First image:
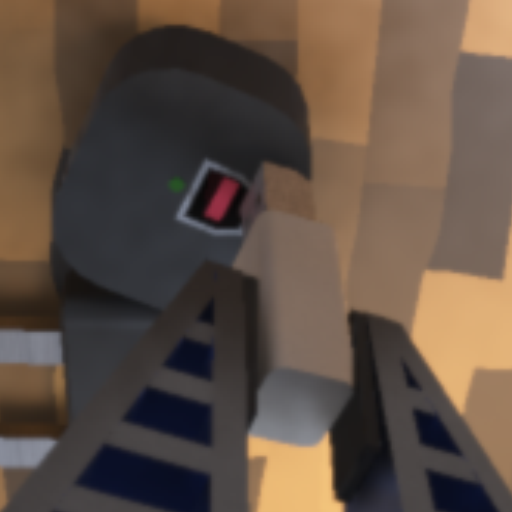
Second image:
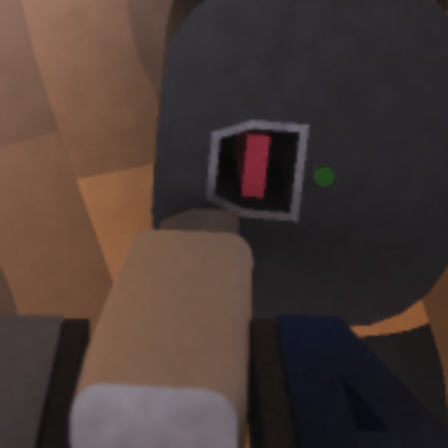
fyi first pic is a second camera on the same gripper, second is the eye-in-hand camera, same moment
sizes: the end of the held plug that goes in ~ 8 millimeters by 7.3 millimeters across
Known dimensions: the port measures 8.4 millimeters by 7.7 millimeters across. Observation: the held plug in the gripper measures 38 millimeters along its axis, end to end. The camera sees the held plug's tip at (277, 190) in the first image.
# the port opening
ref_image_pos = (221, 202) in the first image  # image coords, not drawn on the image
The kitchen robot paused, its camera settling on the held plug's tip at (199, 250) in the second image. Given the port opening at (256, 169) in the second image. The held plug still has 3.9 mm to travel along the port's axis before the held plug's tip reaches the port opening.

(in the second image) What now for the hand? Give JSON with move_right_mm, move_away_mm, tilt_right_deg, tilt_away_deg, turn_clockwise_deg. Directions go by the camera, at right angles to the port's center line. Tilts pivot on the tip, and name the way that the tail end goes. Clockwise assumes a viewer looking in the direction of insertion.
{"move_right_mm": 6.3, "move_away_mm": -5.7, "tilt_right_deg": 5, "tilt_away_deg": 8, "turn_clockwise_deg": 5}
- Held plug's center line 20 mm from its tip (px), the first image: (286, 295)
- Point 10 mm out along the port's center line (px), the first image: (219, 240)
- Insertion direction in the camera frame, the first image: [0.00, -0.56, 0.83]
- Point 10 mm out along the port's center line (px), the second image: (264, 216)
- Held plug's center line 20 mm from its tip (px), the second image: (180, 345)
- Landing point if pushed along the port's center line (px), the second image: (198, 230)
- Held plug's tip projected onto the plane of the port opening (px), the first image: (277, 176)

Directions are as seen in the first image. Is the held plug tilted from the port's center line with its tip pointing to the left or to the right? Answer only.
Left

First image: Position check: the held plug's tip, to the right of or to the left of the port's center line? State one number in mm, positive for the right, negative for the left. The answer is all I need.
7.4
